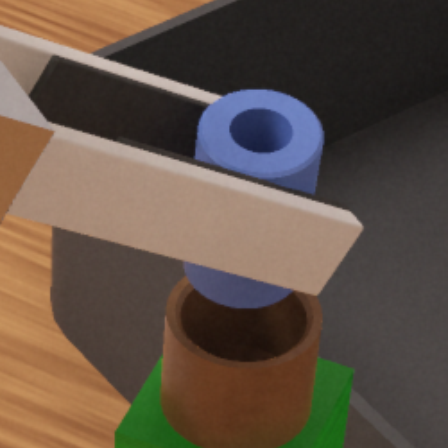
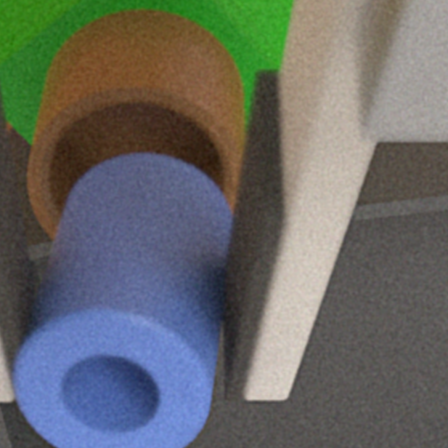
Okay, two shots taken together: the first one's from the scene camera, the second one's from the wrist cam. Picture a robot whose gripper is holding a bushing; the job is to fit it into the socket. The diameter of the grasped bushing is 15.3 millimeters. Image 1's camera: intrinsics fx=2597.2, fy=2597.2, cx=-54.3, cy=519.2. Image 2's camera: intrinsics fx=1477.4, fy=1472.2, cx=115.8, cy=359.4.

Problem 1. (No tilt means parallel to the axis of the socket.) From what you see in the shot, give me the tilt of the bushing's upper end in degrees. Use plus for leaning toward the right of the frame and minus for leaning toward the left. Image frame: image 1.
2°
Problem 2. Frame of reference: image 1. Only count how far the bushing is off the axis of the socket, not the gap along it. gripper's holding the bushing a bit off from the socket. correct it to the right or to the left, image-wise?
to the right
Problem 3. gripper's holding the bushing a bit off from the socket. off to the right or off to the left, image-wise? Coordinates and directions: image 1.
to the left
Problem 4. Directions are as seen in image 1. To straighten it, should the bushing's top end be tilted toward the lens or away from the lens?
Away from the lens, 4 degrees.
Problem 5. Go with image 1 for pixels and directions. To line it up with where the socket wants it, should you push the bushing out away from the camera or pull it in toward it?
Pull in
